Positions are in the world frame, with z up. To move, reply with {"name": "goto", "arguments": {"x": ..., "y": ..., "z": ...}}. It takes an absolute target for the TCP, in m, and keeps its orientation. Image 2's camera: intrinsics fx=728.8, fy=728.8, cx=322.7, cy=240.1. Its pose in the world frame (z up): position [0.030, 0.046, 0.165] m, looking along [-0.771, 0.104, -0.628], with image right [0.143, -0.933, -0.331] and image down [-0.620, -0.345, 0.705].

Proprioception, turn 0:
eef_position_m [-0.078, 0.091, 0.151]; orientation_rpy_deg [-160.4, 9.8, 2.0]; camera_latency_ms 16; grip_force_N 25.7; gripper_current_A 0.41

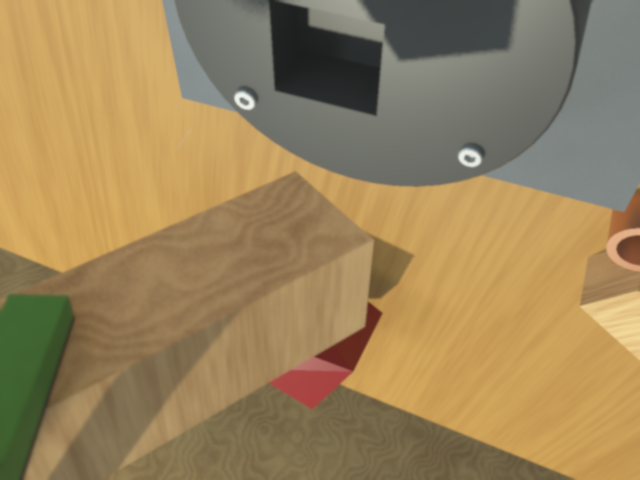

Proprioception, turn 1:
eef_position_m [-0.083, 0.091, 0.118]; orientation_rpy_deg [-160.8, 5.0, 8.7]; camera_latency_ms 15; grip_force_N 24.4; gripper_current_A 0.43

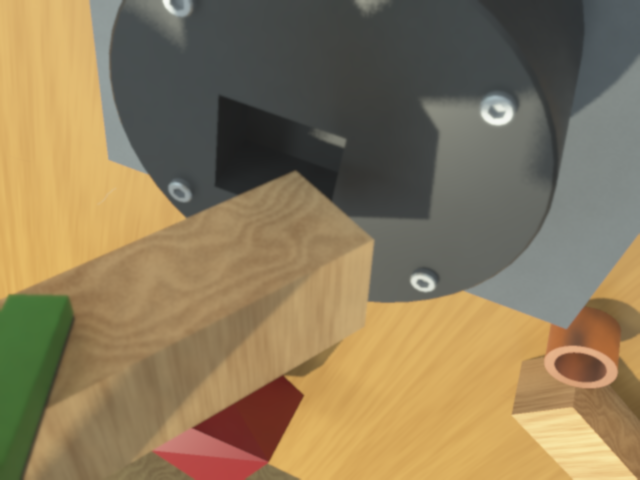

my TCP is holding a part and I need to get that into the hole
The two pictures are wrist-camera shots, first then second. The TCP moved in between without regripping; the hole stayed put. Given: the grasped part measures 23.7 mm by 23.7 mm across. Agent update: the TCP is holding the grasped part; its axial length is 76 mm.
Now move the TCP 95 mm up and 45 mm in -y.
{"name": "goto", "arguments": {"x": -0.083, "y": 0.046, "z": 0.213}}
